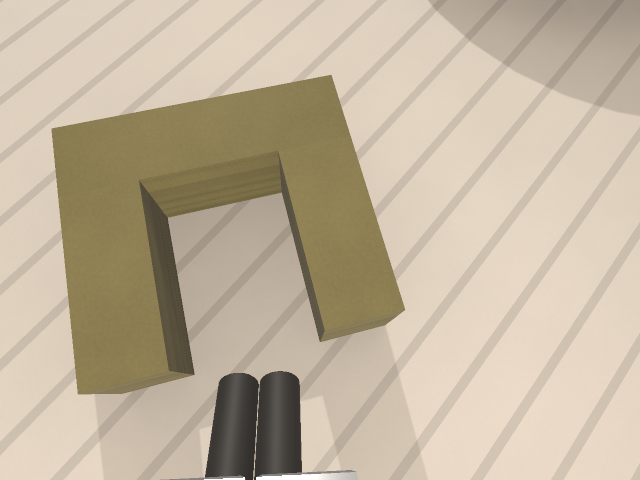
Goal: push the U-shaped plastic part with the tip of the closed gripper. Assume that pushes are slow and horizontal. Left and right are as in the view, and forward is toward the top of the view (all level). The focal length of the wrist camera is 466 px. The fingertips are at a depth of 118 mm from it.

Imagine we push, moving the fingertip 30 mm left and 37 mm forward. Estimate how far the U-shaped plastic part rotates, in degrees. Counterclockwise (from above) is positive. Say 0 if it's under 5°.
-22

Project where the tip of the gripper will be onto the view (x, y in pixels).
(155, 242)

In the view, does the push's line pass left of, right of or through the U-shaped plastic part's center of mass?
Left of it

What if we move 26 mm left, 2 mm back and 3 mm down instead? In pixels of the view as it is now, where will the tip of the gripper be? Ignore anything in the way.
(156, 389)

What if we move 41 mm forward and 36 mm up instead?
(253, 173)

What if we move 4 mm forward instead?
(260, 364)

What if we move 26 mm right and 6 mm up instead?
(363, 380)
